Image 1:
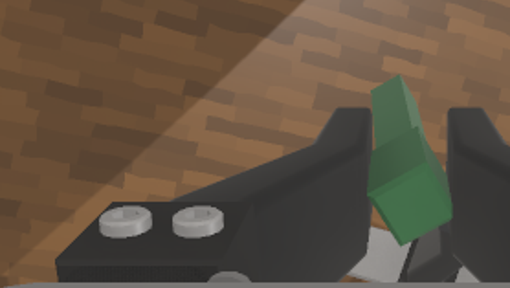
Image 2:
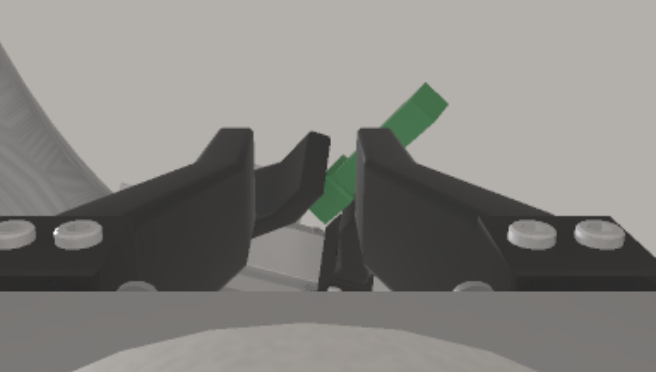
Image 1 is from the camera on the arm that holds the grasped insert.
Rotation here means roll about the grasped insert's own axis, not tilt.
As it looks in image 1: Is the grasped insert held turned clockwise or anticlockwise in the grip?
anticlockwise

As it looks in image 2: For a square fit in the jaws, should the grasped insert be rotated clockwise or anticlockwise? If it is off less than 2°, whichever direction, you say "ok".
anticlockwise

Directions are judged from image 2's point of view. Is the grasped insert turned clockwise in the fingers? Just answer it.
yes

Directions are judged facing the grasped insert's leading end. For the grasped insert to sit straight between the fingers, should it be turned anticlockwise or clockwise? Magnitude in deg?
anticlockwise, 29°
